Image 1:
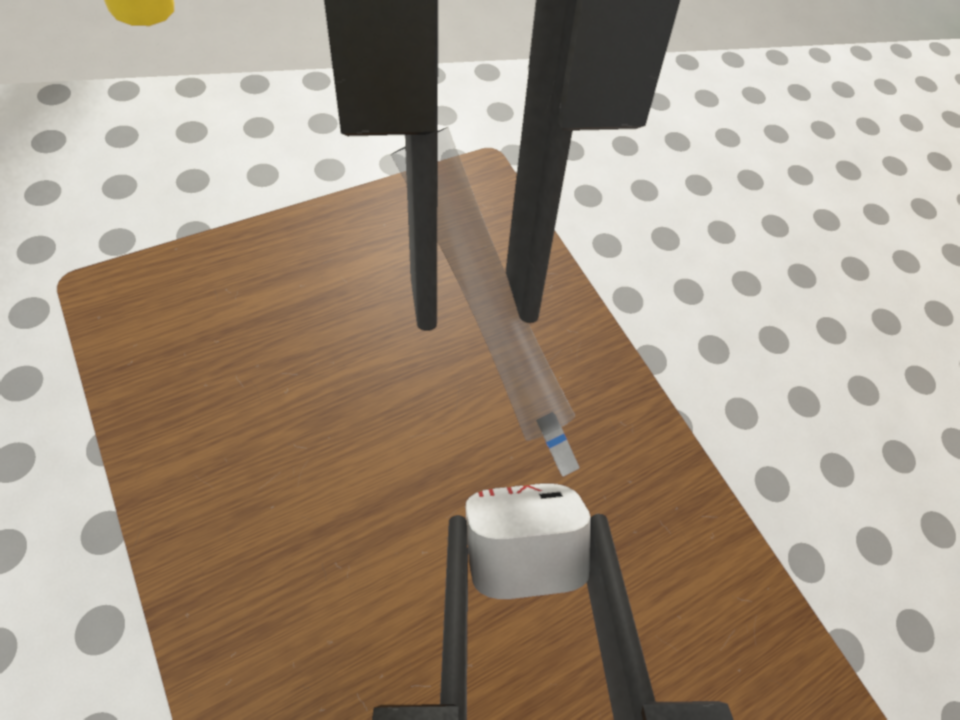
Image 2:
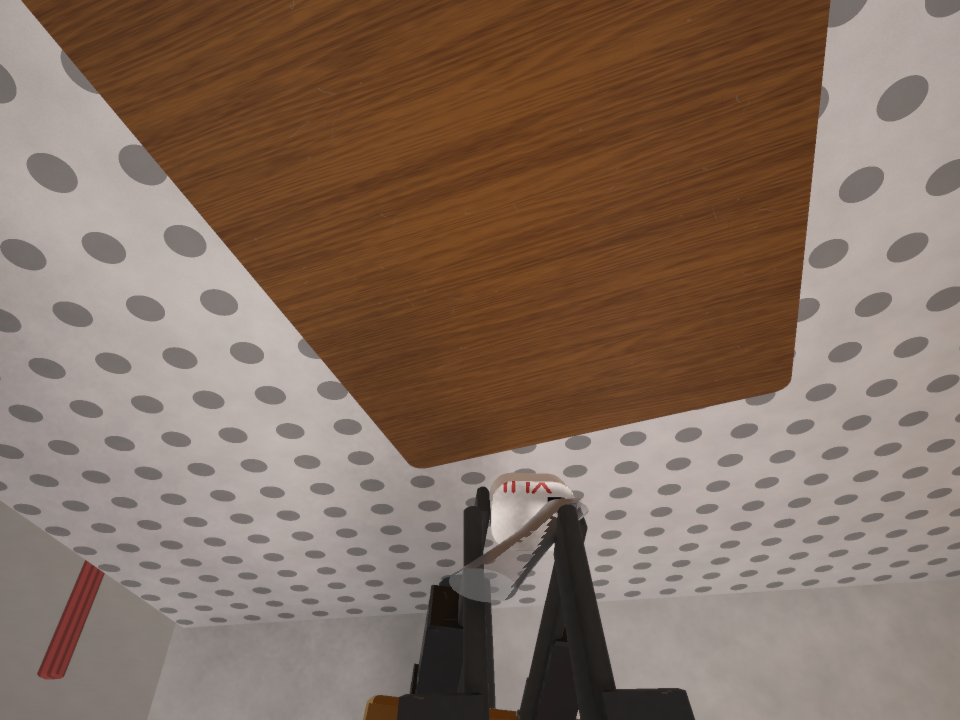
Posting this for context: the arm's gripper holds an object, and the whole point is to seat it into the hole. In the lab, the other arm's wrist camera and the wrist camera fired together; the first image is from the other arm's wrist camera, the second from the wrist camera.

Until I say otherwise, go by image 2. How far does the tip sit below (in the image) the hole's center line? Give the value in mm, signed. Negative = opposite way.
-1.4
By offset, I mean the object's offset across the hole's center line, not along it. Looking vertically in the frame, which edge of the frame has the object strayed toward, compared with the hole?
The top edge
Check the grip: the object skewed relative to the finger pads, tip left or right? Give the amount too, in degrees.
22 degrees right
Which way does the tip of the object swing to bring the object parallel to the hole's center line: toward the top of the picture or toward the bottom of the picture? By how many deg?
1 degree up
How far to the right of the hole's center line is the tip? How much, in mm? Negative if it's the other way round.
5.5
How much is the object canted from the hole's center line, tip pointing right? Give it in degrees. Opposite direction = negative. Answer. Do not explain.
22
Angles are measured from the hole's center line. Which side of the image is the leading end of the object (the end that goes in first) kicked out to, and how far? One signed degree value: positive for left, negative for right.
-22°
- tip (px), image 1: (570, 470)
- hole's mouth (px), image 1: (550, 495)
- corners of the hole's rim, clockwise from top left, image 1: (539, 493), (559, 491), (562, 496), (541, 498)
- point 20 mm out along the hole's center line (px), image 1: (550, 421)
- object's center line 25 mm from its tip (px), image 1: (531, 387)
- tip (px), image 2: (574, 500)
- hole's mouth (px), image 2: (555, 501)
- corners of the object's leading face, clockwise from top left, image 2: (567, 497), (582, 498), (582, 504), (567, 503)
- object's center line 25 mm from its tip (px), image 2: (557, 516)
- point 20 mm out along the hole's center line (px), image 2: (565, 516)
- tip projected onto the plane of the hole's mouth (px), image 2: (572, 497)
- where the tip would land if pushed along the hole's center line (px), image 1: (570, 490)
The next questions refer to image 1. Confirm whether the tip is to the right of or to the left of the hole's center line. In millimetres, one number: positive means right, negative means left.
4.9
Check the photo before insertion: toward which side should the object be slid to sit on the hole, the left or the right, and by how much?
The left, 4.9 mm
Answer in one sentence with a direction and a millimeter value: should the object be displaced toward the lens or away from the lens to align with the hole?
It should be displaced 3.0 mm toward the lens.
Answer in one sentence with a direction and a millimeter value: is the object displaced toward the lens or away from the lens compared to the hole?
It is displaced 3.0 mm away from the lens.
